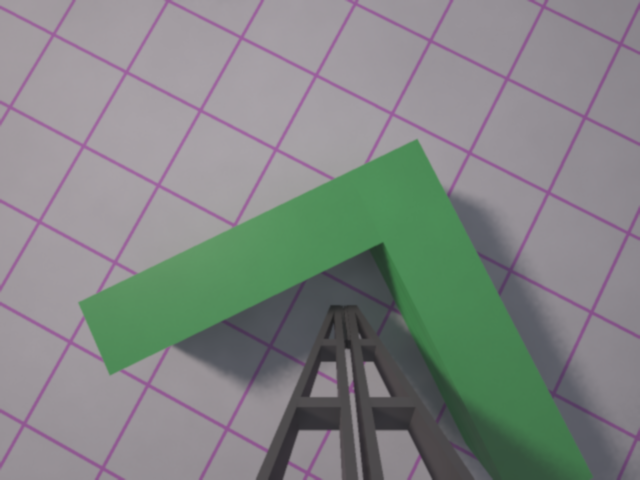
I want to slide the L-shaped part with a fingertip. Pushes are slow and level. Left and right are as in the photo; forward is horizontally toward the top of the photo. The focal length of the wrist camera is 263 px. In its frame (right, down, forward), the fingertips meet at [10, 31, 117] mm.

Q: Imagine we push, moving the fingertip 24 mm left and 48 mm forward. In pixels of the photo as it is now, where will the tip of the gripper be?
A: [289, 203]

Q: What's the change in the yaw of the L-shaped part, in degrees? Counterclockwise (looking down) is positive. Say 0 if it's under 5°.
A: -10
